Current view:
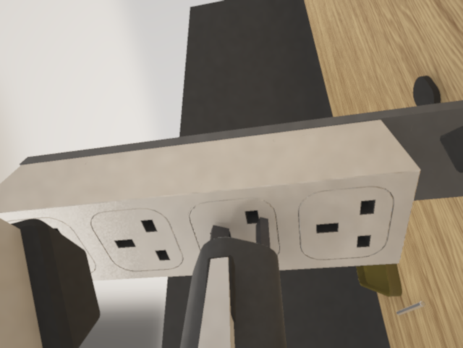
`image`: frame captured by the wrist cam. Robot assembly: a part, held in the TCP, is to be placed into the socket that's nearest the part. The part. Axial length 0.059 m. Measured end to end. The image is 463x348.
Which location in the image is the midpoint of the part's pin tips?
(235, 232)
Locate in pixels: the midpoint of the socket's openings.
(236, 235)
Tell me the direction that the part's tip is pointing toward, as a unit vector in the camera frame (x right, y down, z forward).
[0.05, -0.61, 0.79]
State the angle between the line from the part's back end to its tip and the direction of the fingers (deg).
3
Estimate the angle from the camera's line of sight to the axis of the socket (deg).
48
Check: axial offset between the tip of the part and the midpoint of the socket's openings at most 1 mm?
yes
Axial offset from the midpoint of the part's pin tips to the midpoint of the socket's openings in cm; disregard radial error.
0.10 cm
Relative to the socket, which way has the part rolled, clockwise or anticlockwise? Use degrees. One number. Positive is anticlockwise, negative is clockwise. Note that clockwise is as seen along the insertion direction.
-26
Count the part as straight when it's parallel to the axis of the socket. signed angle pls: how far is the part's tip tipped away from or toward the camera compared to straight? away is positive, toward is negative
-3°
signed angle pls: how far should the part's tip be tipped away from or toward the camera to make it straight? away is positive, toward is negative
+3°
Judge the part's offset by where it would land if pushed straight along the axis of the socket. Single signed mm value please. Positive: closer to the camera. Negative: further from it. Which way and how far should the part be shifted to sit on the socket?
-3.2
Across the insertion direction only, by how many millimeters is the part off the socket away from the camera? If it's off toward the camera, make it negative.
-3.2 mm
